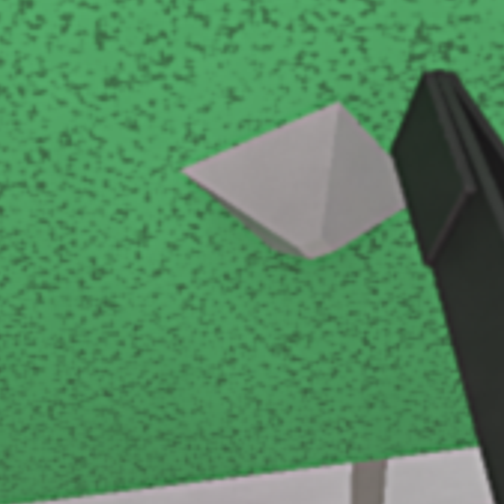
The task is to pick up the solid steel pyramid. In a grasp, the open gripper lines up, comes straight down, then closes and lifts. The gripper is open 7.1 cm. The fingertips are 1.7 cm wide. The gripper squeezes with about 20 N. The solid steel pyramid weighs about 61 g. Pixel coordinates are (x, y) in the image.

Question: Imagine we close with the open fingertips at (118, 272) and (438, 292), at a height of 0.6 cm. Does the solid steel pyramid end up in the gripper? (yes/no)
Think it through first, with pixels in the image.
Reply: Way in: clear.
Between the pads: nothing. They close 0.3 cm short of it.
Answer: no
